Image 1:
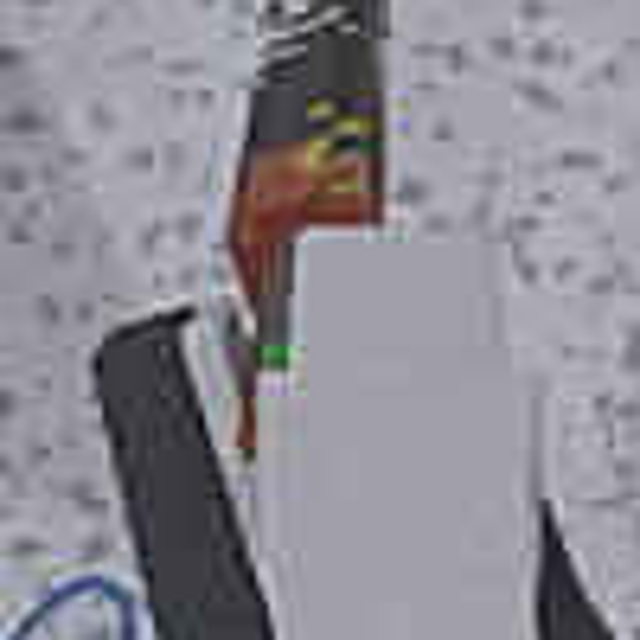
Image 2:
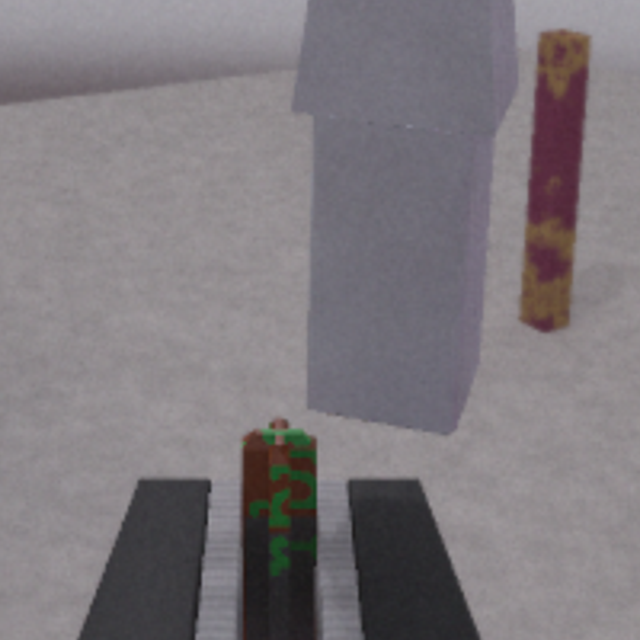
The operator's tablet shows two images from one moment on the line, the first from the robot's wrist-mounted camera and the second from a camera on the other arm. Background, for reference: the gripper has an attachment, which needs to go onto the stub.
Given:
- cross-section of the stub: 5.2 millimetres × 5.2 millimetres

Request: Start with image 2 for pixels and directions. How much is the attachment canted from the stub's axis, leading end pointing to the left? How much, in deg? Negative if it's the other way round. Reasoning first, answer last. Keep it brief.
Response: Leading end at (394, 386)
20 mm back along its center line: (406, 129)
If it were straight, that would be at (402, 129)
The difference has a component of 4.1 px to the right
At about 14.76 px/mm, that's 4.1 / 14.76 = 0.3 mm
Its back end leans asin(0.3 / 20) = 1° that way, so its leading end points to the left
=> 1
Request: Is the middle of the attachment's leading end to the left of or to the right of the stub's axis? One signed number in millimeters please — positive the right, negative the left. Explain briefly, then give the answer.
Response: Leading end at (394, 386), stub at (279, 430)
Gap along the axis ≈ 0.2 mm
Pushed straight on, it lands at (394, 389)
Its miss has a component of 114.7 px to the right
Scale that way ≈ 14.12 px/mm
Offset = 114.7 / 14.12 = 8.1 mm
=> 8.1
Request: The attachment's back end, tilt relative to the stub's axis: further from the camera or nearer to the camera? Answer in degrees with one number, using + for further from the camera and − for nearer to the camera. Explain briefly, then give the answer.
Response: Leading end at (394, 386)
20 mm back along its center line: (406, 129)
If it were straight, that would be at (402, 129)
The difference has a component of 0.1 px further from the camera
At about 5.37 px/mm, that's 0.1 / 5.37 = 0.0 mm
Its back end leans asin(0.0 / 20) = 0° that way
=> 0
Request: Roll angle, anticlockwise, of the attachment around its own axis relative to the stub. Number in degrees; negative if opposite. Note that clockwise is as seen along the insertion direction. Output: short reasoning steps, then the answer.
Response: Across its leading end, its midline runs from (323, 373) to (468, 398)
Matched to the stub, that would run from (320, 385) to (468, 387)
So it's rolled about 17° clockwise
=> -17
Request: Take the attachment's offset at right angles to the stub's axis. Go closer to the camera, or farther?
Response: Closer.
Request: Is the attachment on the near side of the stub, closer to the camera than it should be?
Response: No
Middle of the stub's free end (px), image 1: (283, 446)
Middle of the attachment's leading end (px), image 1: (395, 317)
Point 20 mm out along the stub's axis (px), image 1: (266, 600)
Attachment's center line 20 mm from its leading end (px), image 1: (399, 454)
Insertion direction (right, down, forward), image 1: [-0.01, -0.22, 0.98]
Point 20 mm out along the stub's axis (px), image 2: (279, 163)
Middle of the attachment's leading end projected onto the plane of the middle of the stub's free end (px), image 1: (395, 316)
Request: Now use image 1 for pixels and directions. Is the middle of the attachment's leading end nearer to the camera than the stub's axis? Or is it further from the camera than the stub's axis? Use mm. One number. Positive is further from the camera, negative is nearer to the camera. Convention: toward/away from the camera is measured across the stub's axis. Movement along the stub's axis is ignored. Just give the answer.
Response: -8.1
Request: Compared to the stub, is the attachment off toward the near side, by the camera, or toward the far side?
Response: Toward the near side, 8.1 mm.
